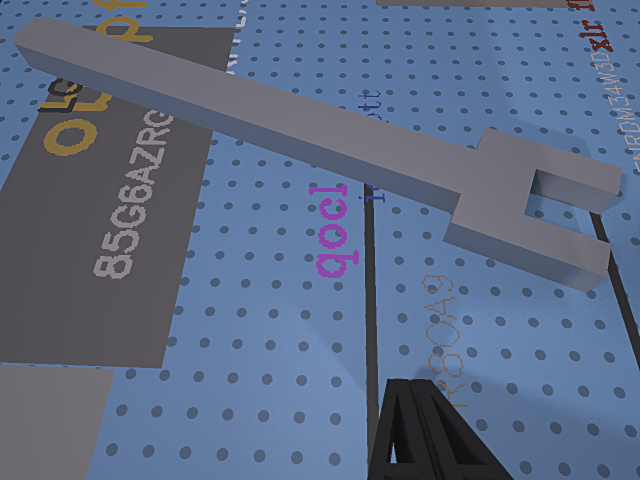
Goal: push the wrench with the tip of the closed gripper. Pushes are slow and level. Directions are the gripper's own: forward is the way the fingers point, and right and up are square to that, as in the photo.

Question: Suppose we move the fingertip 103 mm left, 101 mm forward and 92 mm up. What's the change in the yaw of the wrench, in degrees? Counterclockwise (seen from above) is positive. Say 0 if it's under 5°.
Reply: -12

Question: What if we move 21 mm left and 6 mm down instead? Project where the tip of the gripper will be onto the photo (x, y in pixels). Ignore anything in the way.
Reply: (318, 421)

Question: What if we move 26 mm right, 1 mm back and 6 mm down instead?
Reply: (515, 429)

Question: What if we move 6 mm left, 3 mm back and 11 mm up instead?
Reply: (383, 370)
